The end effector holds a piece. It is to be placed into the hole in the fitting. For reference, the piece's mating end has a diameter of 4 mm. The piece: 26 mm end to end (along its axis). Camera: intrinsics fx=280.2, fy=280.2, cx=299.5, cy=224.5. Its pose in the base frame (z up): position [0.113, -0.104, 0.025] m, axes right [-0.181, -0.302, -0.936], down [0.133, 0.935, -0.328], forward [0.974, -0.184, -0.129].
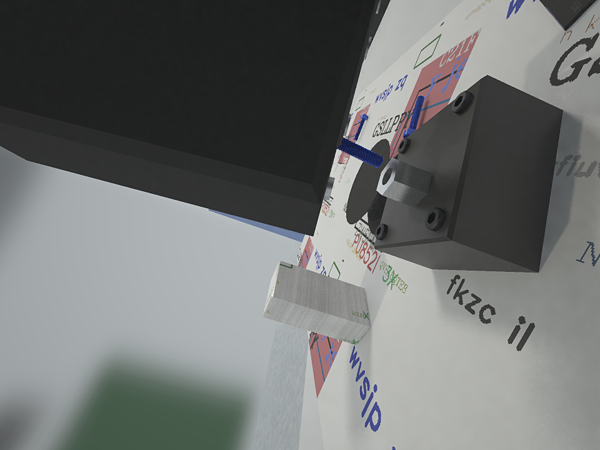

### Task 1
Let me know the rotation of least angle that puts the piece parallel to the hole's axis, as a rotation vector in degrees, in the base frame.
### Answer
[0, 9, 0]

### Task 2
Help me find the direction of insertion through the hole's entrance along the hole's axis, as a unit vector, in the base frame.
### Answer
[0.00, 0.00, -1.00]

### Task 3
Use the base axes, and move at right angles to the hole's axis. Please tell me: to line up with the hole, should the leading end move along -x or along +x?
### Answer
-x

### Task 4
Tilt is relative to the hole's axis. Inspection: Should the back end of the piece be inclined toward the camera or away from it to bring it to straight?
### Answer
The back end should be inclined 7.8° away from the camera.

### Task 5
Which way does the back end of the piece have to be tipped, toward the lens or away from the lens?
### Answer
Away from the lens

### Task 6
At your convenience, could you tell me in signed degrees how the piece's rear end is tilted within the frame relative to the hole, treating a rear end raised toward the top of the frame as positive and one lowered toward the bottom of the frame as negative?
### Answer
+3.5°

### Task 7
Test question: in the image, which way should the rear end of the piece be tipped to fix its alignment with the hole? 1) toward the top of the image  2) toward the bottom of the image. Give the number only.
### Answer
2

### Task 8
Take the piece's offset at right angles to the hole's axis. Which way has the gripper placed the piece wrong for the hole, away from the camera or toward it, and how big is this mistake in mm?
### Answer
Away from the camera, 6 mm.

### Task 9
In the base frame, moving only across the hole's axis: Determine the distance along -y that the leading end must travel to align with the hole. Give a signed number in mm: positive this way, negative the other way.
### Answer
-6

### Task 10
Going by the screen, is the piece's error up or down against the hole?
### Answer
The error is up on the screen.
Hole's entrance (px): (387, 176)
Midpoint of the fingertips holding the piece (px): (312, 141)
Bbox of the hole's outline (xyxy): [382, 167, 392, 185]
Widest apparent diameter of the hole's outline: 19 px
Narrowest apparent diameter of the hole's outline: 7 px
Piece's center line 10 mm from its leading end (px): (352, 149)
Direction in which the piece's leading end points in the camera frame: [0.90, 0.34, 0.27]
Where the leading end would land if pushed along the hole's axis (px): (384, 164)
